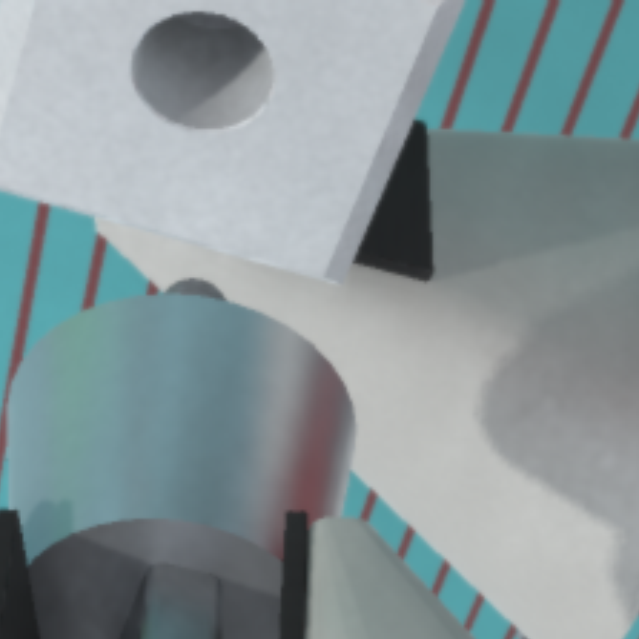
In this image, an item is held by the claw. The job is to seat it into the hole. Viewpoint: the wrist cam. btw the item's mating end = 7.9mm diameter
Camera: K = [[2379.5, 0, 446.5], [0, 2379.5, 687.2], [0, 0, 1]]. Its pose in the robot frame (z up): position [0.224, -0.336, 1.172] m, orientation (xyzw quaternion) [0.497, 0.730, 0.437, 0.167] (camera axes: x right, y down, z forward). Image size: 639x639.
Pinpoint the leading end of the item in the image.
(194, 301)

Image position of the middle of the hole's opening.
(203, 73)

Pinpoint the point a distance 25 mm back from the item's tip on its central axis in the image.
(167, 593)

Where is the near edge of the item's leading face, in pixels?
(196, 278)

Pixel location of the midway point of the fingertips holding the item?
(164, 619)

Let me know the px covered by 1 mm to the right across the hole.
15.7

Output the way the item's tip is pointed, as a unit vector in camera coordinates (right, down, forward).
[-0.01, -0.76, 0.65]

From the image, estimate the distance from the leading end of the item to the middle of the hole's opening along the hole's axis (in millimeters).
13 mm

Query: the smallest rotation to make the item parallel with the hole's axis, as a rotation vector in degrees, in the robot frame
[0, 0, 0]

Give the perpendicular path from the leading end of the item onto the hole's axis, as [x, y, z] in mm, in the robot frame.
[-7.1, -3.1, -0.6]

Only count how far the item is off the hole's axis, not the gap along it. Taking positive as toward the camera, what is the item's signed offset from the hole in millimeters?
-8 mm

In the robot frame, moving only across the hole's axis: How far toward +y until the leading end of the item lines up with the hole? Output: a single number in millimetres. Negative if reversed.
-3

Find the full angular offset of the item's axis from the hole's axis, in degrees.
0°
